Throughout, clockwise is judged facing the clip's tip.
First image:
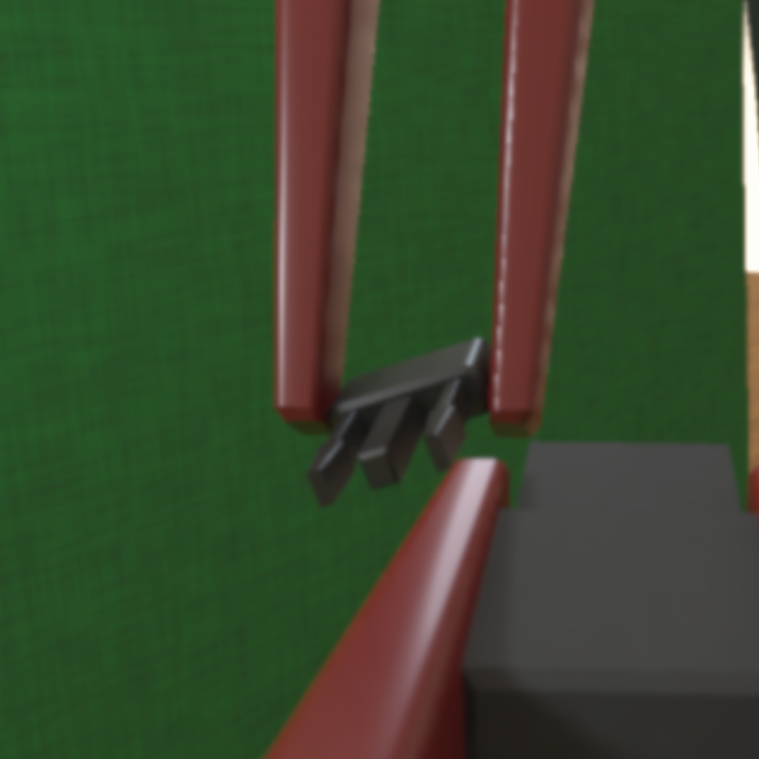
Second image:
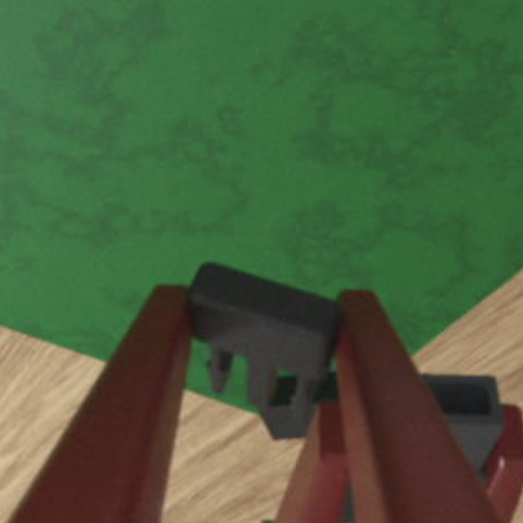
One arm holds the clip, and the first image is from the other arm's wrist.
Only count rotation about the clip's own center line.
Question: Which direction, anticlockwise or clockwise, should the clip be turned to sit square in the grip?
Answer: Clockwise
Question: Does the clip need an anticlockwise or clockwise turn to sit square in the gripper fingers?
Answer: Clockwise
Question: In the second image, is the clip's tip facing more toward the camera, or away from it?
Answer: Away
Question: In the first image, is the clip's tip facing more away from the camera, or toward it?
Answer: Toward
